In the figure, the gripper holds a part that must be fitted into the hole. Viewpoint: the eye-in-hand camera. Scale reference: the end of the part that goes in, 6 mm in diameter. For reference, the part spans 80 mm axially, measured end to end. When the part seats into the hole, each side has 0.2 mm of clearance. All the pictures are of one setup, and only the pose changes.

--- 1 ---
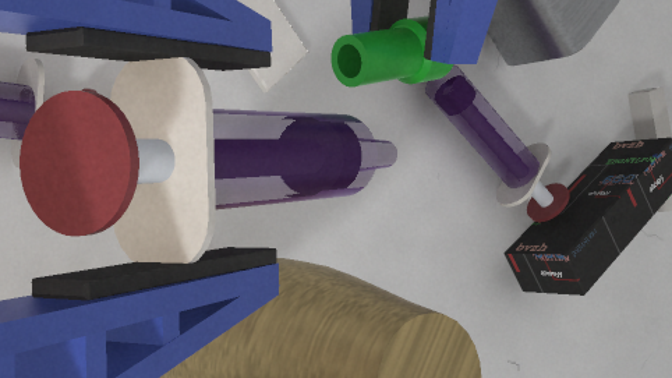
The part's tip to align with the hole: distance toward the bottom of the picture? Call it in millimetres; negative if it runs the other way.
-17.6
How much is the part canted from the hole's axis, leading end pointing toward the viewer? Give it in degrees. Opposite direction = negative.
-19.7
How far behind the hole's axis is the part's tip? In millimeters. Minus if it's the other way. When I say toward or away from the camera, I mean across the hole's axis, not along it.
-8.5
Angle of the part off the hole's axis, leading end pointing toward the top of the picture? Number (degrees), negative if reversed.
-6.6
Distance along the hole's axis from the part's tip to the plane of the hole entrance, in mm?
4.2 mm

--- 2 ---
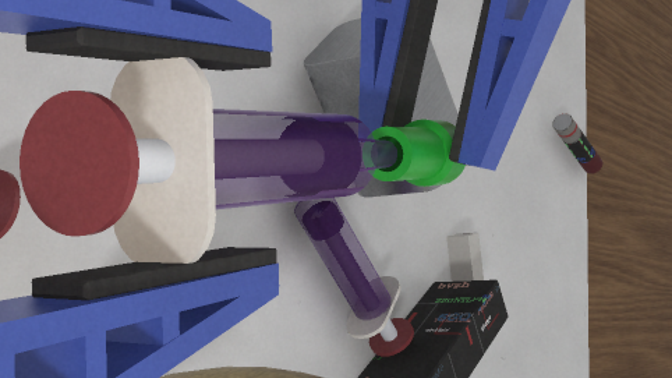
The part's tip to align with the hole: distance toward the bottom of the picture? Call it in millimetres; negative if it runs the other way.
0.0
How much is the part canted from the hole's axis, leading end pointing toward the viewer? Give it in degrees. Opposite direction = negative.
0.0
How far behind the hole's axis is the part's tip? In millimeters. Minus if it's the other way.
0.0
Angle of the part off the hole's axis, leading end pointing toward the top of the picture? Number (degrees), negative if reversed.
0.0
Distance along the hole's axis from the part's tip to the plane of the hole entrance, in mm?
0.7 mm

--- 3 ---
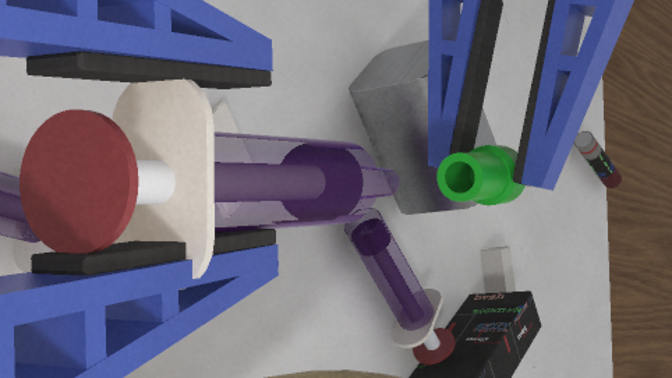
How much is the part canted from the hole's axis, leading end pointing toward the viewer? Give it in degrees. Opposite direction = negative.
0.1
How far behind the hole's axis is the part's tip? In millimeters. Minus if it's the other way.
2.4
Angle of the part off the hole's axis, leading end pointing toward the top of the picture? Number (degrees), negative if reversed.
-1.7
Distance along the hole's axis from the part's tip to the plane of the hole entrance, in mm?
28.4 mm

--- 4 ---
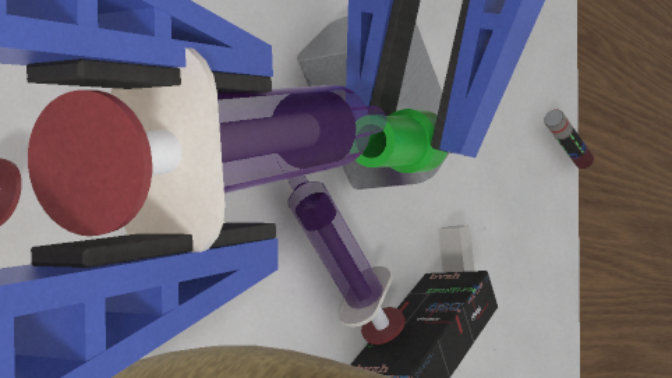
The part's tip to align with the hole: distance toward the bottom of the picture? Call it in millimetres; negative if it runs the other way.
3.9
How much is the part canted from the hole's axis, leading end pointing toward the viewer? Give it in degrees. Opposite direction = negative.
-2.6
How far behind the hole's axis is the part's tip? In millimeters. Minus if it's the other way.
-4.4
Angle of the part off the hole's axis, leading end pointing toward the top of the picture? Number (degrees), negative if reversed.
4.3
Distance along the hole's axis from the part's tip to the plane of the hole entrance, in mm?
7.6 mm

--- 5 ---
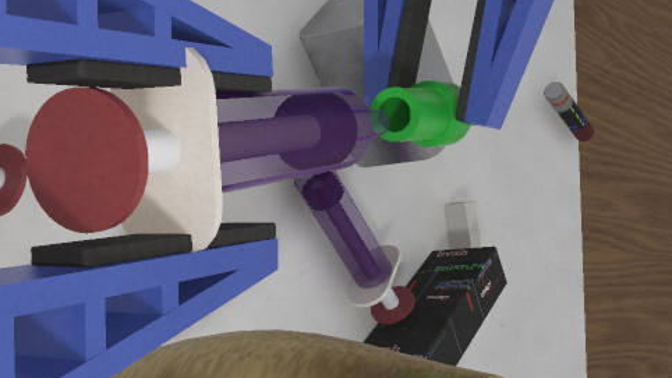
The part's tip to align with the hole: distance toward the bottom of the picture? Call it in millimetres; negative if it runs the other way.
-1.4
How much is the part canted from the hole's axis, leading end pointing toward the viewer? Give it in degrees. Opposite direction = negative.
-1.0
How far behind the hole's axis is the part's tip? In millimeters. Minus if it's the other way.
2.0
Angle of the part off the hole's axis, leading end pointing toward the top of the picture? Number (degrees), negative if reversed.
2.1
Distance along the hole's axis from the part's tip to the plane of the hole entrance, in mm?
3.0 mm

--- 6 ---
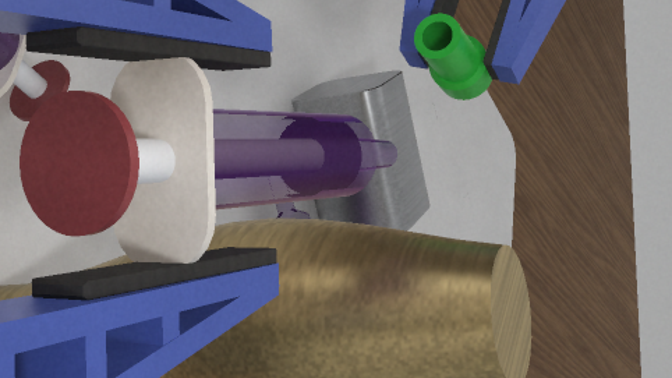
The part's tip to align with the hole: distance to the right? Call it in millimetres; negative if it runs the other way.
4.3
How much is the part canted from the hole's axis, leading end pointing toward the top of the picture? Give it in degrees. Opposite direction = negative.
14.4
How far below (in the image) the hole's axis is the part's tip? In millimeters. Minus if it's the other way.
29.9
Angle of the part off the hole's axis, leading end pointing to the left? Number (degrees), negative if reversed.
-8.1
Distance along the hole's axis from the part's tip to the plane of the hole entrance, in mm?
22.2 mm
